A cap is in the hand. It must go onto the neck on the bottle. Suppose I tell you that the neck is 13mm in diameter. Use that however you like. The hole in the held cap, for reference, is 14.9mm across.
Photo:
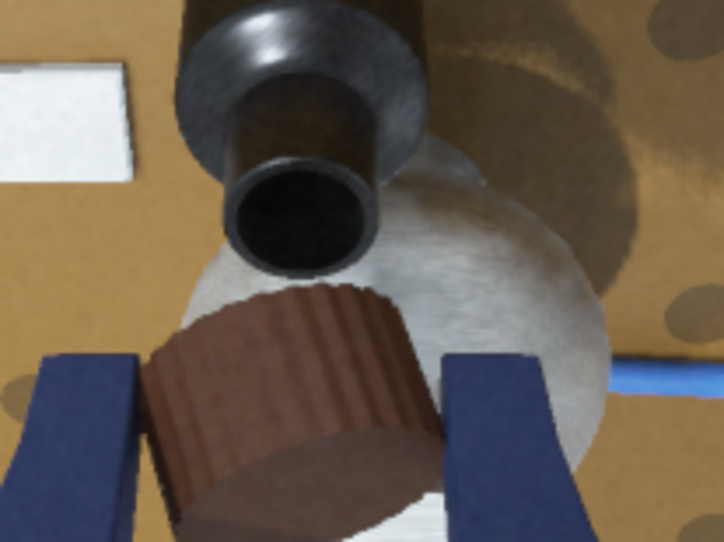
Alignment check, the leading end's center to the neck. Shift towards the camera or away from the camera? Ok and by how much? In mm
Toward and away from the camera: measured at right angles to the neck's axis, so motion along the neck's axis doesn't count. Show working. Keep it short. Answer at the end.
Leading end at x=269, y=359, neck at x=301, y=222
Gap along the axis ≈ 18.1 mm
Pushed straight on, it lands at x=273, y=206
Its miss has a component of 14.7 px towards the camera
Scale that way ≈ 9.57 px/mm
Offset = 14.7 / 9.57 = 1.5 mm
=> Away, 1.5 mm

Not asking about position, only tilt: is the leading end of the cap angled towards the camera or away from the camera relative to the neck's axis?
Towards

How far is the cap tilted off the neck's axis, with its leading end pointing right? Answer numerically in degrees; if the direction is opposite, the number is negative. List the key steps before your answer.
Leading end at x=269, y=359
10 mm back along its center line: x=308, y=479
If it were straight, that would be at x=266, y=459
The difference has a component of 42.7 px right
At about 14.27 px/mm, that's 42.7 / 14.27 = 3.0 mm
Its back end leans asin(3.0 / 10) = 17° that way, so its leading end points left
=> -17

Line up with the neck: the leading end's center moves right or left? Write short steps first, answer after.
Leading end at x=269, y=359, neck at x=301, y=222
Gap along the axis ≈ 18.1 mm
Pushed straight on, it lands at x=273, y=206
Its miss has a component of 27.6 px left
Scale that way ≈ 12.22 px/mm
Offset = 27.6 / 12.22 = 2.3 mm
=> Right

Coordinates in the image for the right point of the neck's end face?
x=380, y=223

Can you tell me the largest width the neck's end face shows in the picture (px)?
158 px

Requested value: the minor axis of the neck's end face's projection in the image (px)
123 px

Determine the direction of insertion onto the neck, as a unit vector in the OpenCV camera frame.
[0.00, -0.67, 0.74]

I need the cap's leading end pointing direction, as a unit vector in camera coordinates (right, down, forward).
[-0.29, -0.84, 0.45]

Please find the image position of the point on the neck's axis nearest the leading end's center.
x=299, y=375
